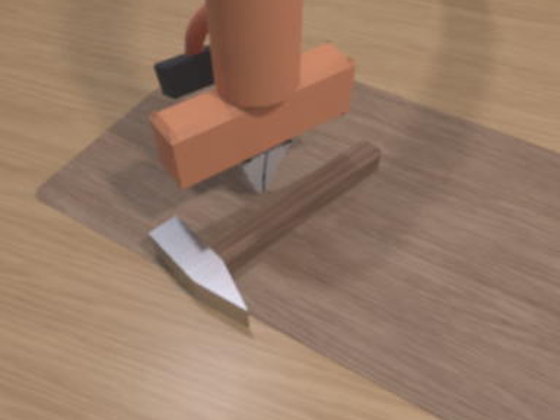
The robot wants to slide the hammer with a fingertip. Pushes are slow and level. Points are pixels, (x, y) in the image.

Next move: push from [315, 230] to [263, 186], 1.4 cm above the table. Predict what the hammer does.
It slides, and turns counterclockwise by about 30° (seen from above).
